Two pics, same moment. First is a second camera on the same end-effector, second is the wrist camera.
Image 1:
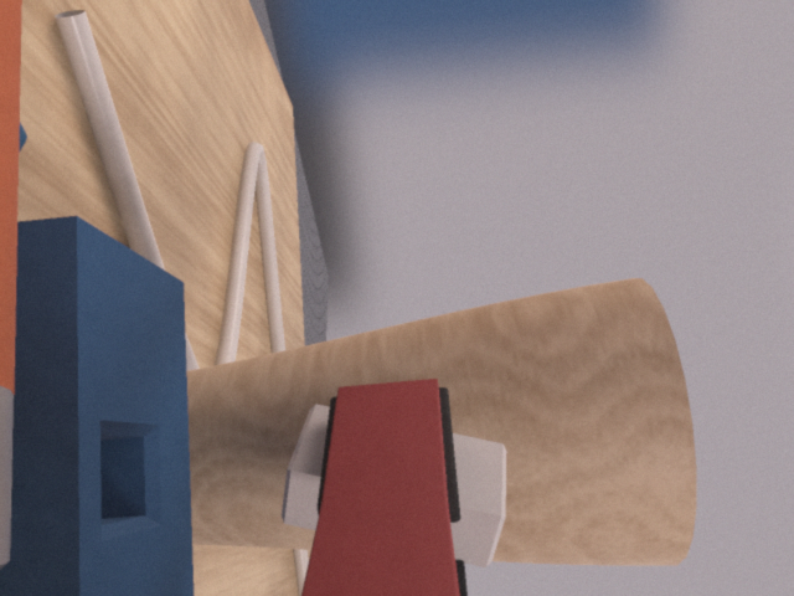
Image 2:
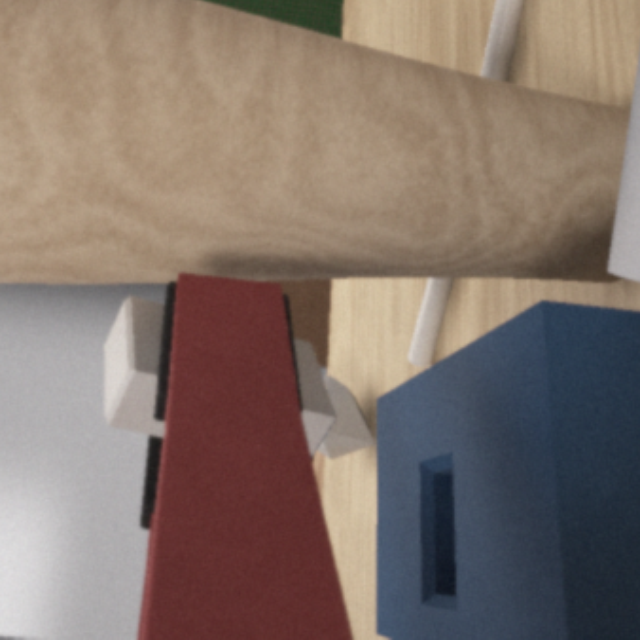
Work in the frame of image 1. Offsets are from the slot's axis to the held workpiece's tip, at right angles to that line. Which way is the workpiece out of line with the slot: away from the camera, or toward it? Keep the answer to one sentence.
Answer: It is out of line away from the camera.
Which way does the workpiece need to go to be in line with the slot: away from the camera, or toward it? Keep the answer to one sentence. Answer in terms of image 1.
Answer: It needs to go toward the camera.
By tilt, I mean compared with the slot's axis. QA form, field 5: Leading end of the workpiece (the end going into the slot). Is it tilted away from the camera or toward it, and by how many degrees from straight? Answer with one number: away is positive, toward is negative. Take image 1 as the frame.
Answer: -4°
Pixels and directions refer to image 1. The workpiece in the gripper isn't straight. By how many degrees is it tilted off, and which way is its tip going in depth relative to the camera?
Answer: 4°, tip toward the camera
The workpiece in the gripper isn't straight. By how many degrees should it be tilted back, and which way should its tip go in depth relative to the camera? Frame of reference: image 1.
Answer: 4°, tip away from the camera
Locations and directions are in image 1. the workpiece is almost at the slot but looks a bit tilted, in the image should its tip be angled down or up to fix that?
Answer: its tip should be angled down.
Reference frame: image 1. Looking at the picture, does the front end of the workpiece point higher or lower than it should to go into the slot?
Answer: higher
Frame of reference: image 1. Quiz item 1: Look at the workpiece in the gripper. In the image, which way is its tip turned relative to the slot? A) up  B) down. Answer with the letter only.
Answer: A
